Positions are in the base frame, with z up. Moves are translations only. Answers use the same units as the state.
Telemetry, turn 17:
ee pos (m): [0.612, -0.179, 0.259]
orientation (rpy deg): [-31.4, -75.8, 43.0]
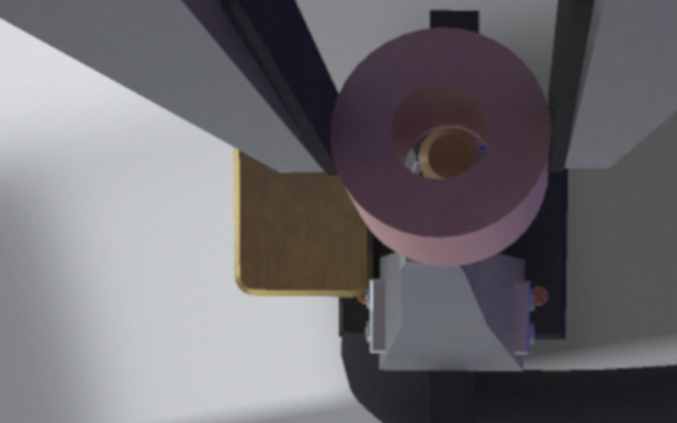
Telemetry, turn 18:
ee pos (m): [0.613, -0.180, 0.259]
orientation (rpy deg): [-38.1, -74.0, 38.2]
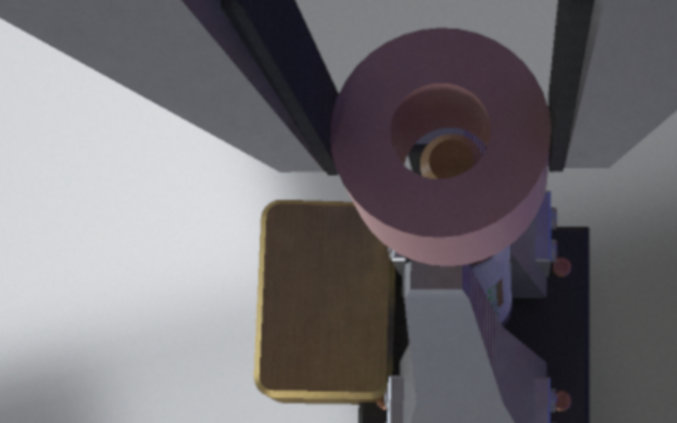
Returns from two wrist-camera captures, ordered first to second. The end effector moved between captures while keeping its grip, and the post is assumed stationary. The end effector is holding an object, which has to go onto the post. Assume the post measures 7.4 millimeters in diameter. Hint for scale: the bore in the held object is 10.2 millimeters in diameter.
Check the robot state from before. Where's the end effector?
[0.613, -0.180, 0.259]
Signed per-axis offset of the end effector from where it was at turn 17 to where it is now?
[0.001, -0.001, 0.000]
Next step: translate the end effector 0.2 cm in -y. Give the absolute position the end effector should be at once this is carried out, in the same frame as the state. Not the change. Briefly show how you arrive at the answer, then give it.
Now at [0.613, -0.180, 0.259]
Move by [0.000, -0.002, 0.000]
x: 0.613 + 0.000 = 0.613
y: -0.180 - 0.002 = -0.182
z: 0.259 + 0.000 = 0.259
=> [0.613, -0.182, 0.259]
